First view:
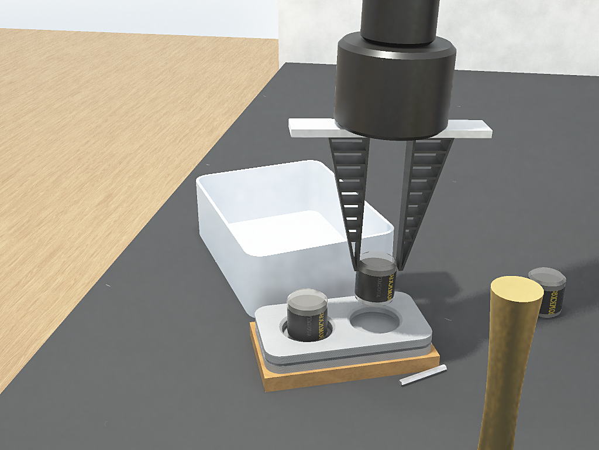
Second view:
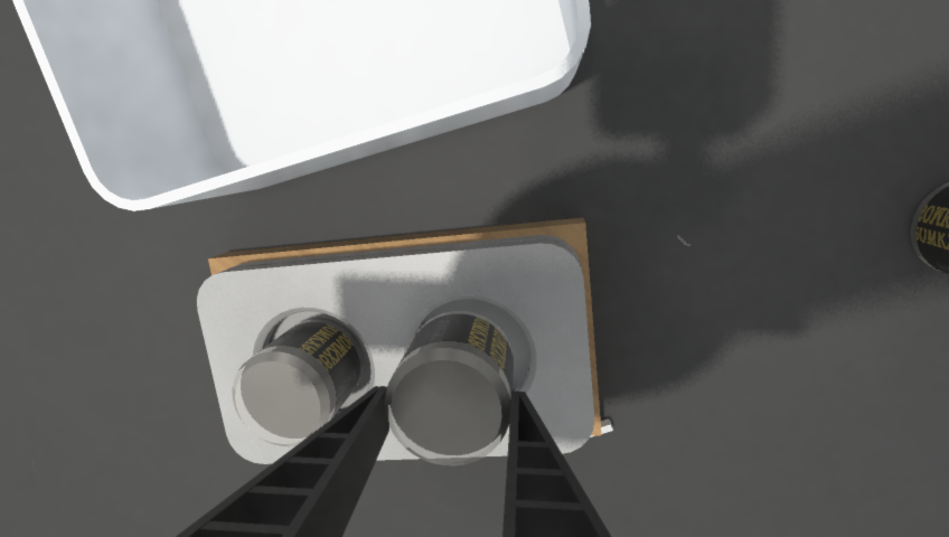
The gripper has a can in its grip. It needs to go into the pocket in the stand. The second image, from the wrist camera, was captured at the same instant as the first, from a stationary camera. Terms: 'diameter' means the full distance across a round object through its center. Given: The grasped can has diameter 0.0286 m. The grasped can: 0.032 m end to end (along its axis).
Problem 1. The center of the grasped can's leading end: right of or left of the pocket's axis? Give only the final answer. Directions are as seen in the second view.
left

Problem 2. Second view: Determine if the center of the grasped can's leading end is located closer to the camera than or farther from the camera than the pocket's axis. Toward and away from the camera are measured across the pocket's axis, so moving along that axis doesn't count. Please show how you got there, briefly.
The second view: leading end at (462, 358), pocket at (469, 359)
The first view: leading end at (373, 298), pocket at (374, 318)
Let g be the gap along the axis, d the offset away from the second view's camera, and s the offset to the right in the second view
s ≈ -2.1 mm
In the second view it looks 0.5 mm out along the axis: 0.4 g + 0.92 d + 0.01 s = 0.5
In the first view it looks 14.4 mm out along the axis: 0.84 g - 0.53 d - 0.08 s = 14.4
Solving: g = 13.6 mm, d = -5.3 mm
Answer: closer

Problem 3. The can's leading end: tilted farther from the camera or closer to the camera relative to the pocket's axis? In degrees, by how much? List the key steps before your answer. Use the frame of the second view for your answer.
Leading end at (462, 358)
30 mm back along its center line: (447, 408)
If it were straight, that would be at (441, 409)
The difference has a component of 3.0 px closer to the camera
At about 4.02 px/mm, that's 3.0 / 4.02 = 0.7 mm
Its rear end leans asin(0.7 / 30) = 1° that way, so its leading end points farther from the camera
Answer: 1 degree farther
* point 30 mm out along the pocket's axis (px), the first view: (376, 282)
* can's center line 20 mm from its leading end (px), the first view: (376, 273)
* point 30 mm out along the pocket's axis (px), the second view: (452, 405)
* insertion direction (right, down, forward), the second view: [0.13, -0.23, 0.97]
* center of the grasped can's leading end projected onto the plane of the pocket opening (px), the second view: (468, 341)
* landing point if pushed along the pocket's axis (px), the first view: (373, 313)

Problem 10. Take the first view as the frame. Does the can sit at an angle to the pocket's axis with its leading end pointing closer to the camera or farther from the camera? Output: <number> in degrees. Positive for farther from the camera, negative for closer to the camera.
-1
